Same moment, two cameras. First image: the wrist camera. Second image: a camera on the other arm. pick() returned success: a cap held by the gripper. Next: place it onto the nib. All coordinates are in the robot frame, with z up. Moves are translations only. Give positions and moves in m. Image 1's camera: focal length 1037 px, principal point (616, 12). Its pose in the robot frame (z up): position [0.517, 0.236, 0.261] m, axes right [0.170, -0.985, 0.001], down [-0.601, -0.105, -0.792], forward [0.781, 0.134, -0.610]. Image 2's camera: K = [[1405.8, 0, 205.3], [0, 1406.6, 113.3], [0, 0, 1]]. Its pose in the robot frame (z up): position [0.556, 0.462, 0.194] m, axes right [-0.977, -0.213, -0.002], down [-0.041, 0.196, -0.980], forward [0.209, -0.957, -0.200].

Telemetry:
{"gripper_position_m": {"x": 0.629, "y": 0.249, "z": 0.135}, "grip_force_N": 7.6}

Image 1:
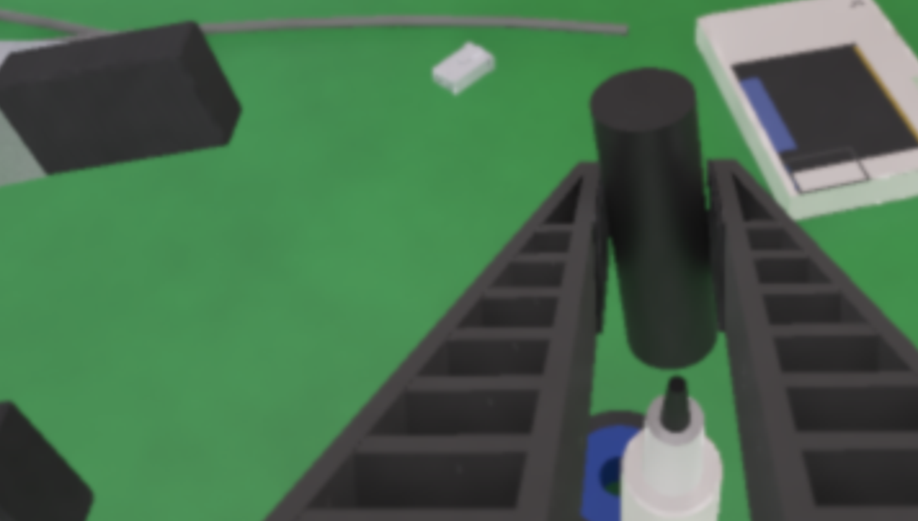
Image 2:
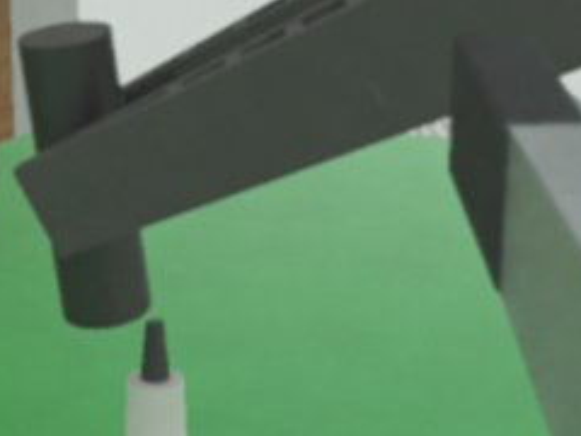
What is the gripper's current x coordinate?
0.629 m
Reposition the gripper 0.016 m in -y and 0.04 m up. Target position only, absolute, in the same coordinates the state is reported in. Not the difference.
{"x": 0.629, "y": 0.233, "z": 0.175}
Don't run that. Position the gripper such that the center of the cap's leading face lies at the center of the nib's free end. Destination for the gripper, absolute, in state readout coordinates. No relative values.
{"x": 0.621, "y": 0.247, "z": 0.133}
